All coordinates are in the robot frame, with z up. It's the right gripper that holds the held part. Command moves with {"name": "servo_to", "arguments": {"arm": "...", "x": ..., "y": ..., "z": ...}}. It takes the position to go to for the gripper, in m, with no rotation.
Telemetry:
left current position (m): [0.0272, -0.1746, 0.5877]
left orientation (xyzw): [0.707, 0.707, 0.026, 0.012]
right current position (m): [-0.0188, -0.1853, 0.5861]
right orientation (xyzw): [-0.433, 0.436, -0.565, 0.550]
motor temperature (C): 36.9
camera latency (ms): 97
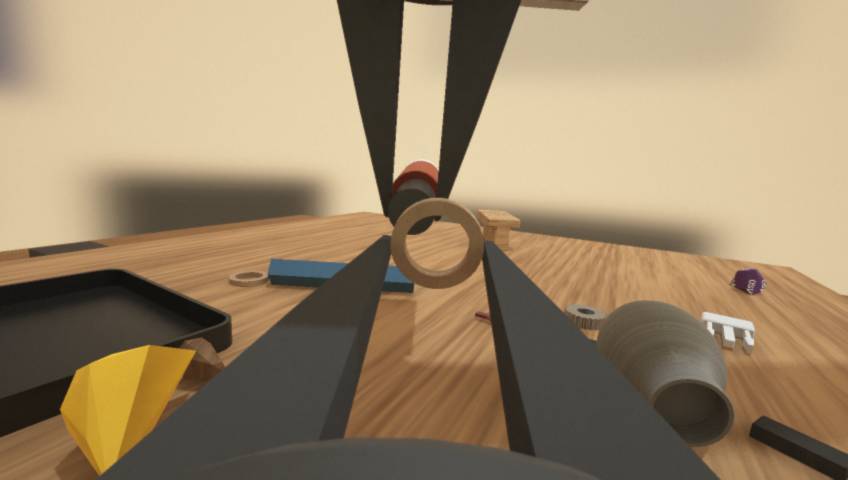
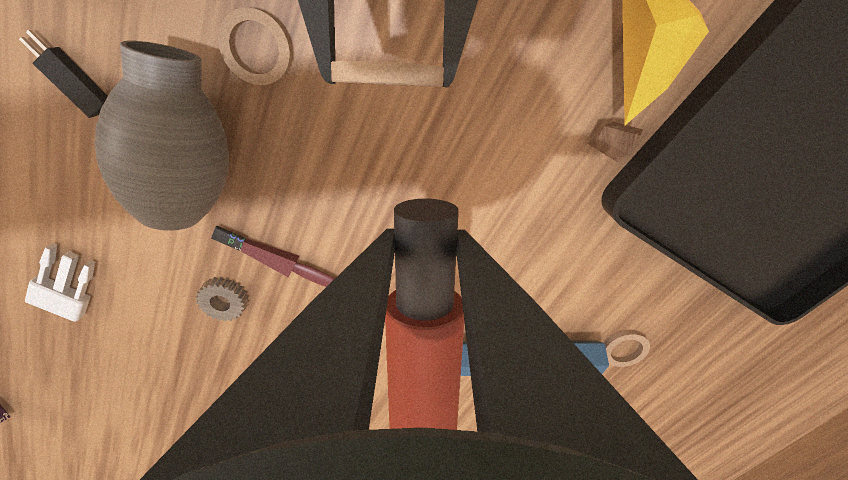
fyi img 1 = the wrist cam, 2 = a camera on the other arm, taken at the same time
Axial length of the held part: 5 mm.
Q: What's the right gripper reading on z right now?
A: 0.5861
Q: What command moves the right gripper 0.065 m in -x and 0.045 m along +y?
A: {"name": "servo_to", "arguments": {"arm": "right", "x": -0.0838, "y": -0.1403, "z": 0.5861}}
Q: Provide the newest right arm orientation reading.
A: [-0.433, 0.436, -0.565, 0.550]
